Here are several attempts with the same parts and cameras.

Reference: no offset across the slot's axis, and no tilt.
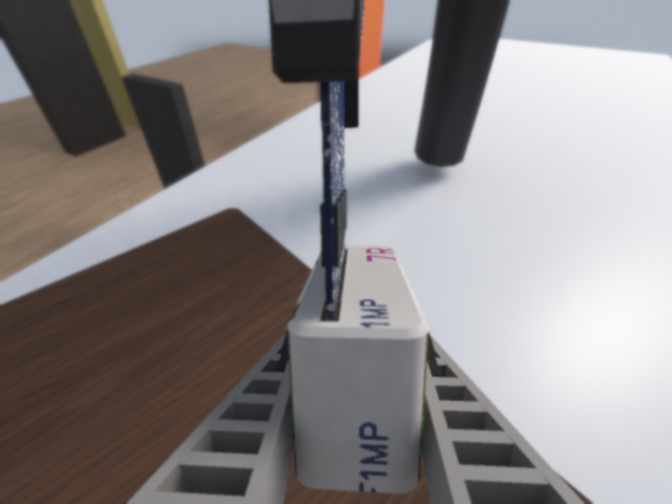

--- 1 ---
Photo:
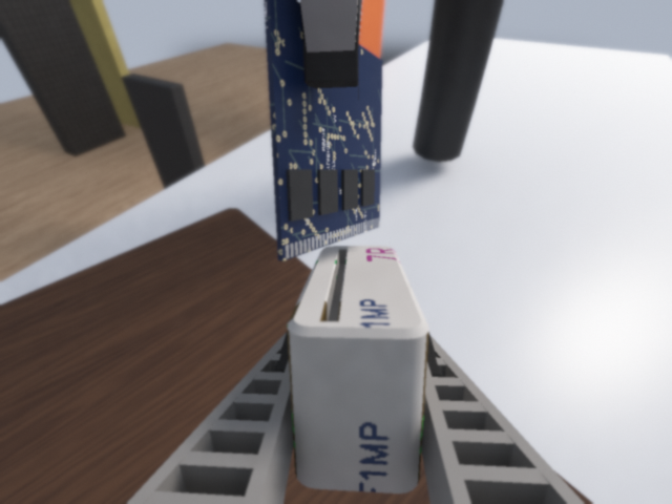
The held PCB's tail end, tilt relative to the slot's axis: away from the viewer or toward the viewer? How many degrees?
1° away

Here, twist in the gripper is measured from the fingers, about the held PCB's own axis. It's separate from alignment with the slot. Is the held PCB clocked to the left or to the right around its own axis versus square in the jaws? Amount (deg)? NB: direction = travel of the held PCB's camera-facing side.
26° left

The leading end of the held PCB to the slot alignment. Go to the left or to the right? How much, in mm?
0.7 mm left

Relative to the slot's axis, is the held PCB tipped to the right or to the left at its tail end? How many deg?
0°

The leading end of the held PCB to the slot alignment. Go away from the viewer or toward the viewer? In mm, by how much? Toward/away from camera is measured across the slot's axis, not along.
15.8 mm toward

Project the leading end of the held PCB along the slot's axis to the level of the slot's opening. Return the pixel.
(340, 259)

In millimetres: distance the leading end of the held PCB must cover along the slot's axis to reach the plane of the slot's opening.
6.6 mm

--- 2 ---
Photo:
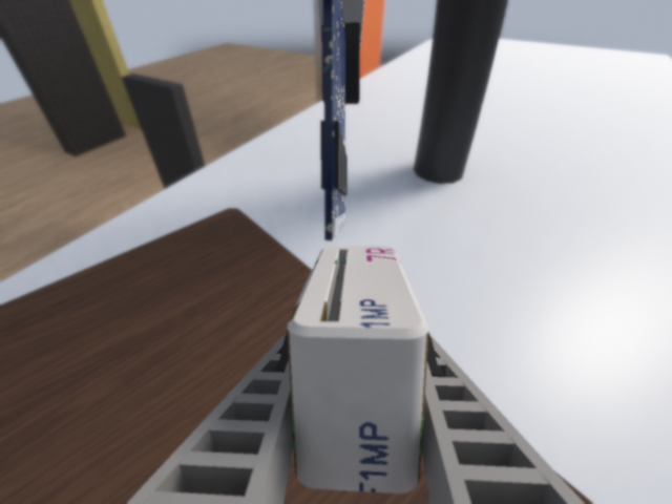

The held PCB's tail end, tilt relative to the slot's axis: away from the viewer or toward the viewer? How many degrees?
6° away

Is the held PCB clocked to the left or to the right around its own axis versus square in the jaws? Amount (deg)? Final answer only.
0°

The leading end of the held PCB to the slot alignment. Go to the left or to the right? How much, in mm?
0.1 mm left

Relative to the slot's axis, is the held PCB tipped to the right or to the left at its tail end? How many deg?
1° right

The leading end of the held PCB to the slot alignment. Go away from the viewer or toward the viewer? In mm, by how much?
0.0 mm

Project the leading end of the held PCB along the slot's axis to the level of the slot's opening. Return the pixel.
(338, 273)

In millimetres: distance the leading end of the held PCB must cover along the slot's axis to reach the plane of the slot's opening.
13.1 mm

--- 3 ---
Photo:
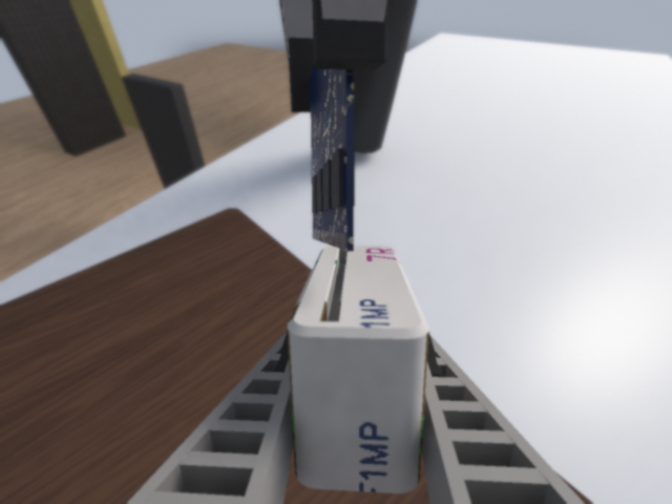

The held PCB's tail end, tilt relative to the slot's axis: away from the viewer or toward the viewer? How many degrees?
9° away

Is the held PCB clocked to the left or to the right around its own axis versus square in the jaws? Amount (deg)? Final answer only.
0°

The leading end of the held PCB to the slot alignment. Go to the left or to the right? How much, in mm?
3.2 mm right

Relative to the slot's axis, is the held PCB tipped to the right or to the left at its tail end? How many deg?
0°

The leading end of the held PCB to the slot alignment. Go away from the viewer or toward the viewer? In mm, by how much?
7.9 mm toward

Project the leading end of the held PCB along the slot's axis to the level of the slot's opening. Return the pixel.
(327, 265)

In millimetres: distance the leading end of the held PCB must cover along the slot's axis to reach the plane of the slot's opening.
7.3 mm

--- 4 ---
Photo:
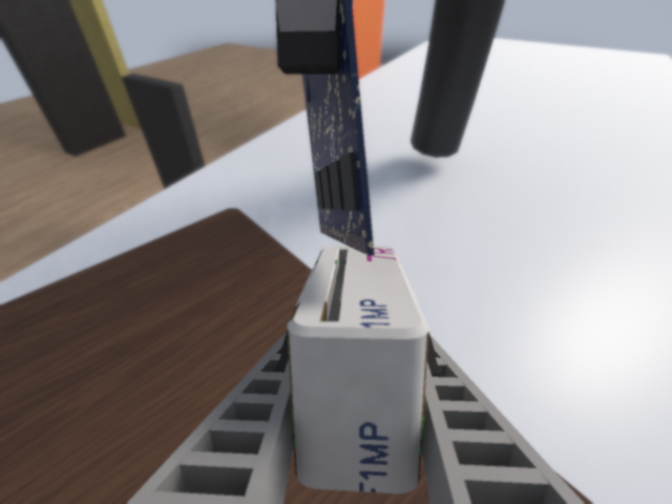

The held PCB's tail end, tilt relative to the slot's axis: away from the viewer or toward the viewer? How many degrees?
4° away

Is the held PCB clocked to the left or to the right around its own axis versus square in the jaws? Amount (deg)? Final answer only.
16° right

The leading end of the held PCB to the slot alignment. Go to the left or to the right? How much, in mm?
0.5 mm left

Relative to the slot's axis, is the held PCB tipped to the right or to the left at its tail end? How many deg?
5° left

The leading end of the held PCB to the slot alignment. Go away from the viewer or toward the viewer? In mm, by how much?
8.1 mm toward

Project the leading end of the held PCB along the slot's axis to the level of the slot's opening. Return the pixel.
(340, 265)

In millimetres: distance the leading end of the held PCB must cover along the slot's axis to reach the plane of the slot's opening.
8.0 mm

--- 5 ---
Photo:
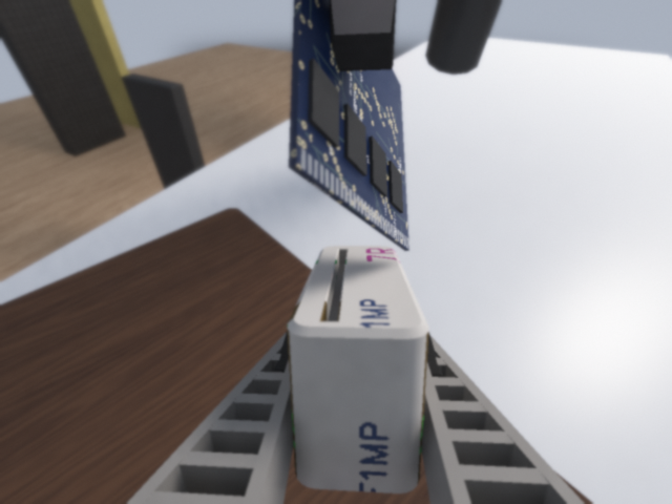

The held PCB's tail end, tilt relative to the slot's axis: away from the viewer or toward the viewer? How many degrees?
28° away

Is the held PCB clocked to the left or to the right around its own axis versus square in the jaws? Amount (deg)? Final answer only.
24° left

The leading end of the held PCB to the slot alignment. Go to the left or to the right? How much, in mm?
7.9 mm left

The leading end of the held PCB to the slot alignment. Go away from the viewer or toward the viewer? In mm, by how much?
13.4 mm away

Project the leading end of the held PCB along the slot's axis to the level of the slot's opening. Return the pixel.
(367, 289)

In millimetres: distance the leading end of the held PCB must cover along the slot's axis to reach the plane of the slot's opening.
16.9 mm

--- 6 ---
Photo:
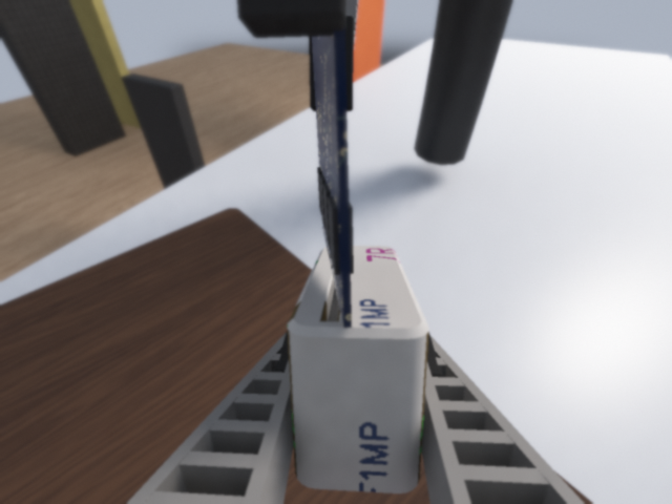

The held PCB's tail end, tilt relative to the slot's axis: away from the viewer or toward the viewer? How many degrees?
8° toward

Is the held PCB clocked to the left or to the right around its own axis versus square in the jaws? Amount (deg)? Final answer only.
9° right

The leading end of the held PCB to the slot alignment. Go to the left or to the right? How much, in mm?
1.6 mm right

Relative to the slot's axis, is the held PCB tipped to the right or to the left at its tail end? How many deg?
1° left

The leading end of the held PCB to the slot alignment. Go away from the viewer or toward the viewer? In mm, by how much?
4.9 mm away

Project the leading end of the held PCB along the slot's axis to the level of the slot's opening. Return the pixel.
(332, 278)

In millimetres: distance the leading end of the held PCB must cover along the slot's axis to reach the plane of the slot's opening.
4.5 mm
